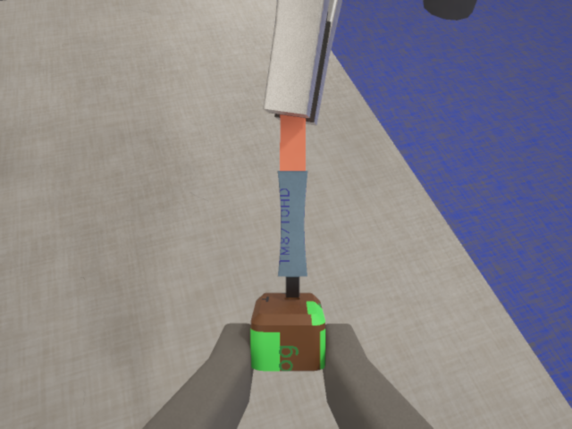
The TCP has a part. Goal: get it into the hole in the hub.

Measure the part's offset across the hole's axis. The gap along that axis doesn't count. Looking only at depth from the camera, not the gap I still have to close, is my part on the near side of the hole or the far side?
It's on the near side.

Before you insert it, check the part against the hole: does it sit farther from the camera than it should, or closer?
Closer
